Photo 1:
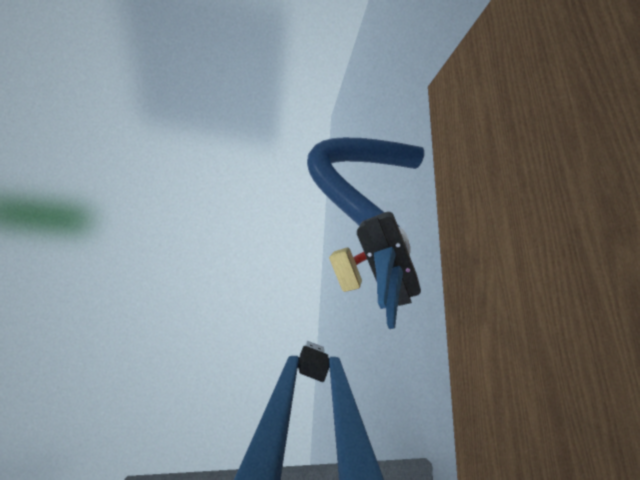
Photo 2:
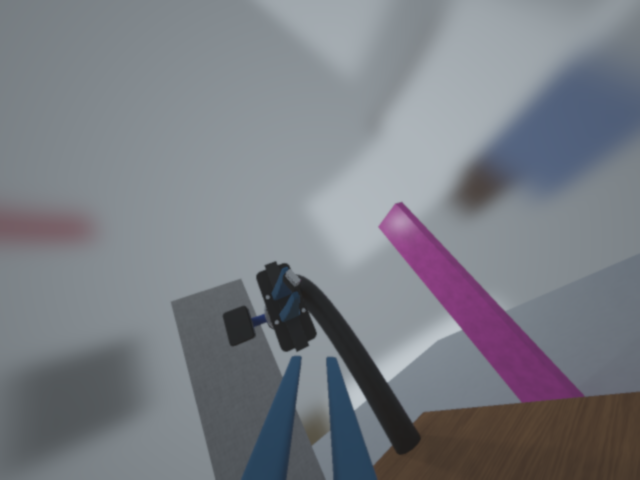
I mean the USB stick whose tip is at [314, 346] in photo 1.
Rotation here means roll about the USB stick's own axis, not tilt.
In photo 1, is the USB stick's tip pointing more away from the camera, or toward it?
away
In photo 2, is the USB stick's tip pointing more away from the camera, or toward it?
toward
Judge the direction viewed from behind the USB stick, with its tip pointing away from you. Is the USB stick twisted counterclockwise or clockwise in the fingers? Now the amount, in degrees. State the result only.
clockwise, 19 degrees
